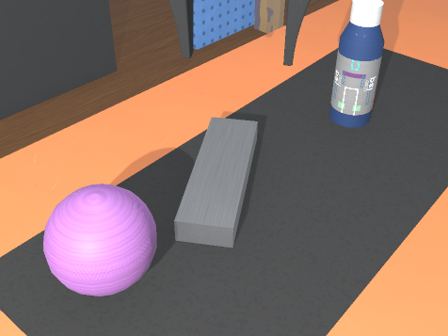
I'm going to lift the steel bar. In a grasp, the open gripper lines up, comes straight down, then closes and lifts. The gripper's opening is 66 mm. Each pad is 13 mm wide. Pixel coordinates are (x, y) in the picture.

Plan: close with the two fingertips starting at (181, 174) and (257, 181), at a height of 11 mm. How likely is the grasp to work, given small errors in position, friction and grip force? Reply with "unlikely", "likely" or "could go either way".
likely
